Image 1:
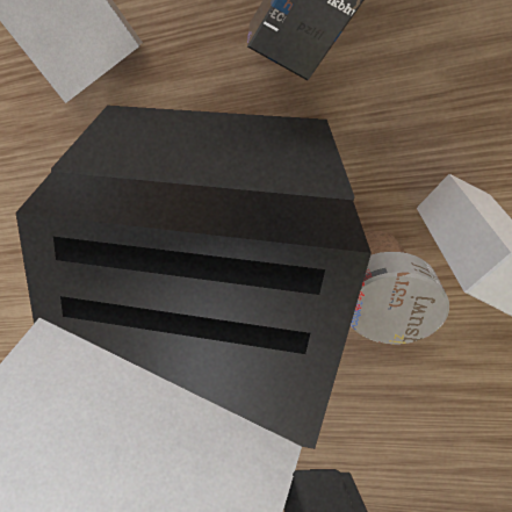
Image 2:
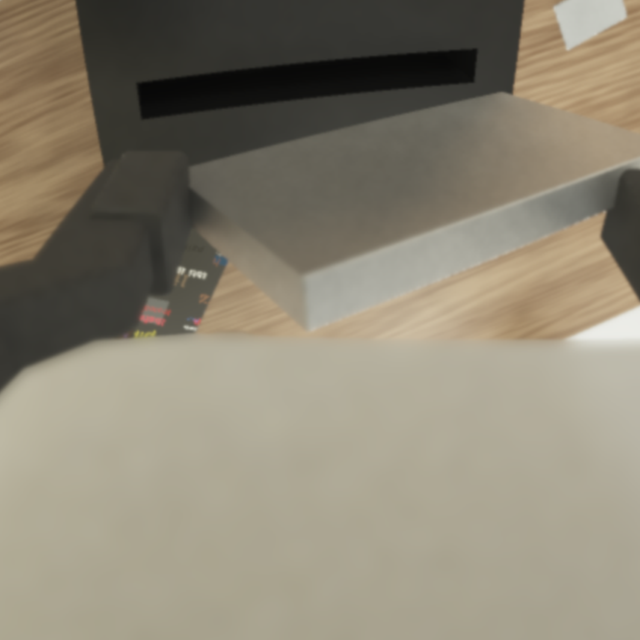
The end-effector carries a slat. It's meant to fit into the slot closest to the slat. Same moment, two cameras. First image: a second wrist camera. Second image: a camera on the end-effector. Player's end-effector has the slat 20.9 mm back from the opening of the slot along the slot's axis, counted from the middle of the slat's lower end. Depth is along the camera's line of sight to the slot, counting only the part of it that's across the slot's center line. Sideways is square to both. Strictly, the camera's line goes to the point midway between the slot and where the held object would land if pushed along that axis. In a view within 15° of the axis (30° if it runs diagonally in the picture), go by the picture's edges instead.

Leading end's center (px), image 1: (154, 380)
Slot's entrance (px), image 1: (178, 324)
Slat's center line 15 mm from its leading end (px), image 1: (119, 442)
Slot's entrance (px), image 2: (315, 79)
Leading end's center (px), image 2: (359, 142)
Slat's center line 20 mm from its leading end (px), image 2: (439, 177)
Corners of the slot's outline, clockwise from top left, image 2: (135, 82), (477, 48), (474, 82), (141, 120)
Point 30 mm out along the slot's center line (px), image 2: (362, 158)
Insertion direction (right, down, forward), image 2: [-0.24, -0.58, 0.78]
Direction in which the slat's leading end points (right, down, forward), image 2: [-0.51, -0.35, 0.78]
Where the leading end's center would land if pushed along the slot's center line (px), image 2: (327, 90)
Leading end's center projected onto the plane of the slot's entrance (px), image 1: (170, 315)
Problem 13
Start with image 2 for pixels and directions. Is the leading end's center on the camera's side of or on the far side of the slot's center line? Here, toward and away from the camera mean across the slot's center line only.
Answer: Far side
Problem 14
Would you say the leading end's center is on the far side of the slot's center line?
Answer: Yes
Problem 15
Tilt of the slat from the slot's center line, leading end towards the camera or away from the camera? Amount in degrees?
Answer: 1.5° away
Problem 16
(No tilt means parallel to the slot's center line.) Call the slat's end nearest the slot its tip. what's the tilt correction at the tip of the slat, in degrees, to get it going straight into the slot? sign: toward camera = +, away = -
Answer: +1.5°
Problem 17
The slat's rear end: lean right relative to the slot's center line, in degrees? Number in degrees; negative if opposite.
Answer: 20.7
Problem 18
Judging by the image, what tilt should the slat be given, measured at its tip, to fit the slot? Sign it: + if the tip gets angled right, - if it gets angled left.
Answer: 20.7°
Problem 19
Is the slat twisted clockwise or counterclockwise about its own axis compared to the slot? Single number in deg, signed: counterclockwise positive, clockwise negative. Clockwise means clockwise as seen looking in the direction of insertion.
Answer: -0.9
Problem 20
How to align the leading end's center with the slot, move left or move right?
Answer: Left
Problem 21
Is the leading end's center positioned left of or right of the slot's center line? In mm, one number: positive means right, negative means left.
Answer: 1
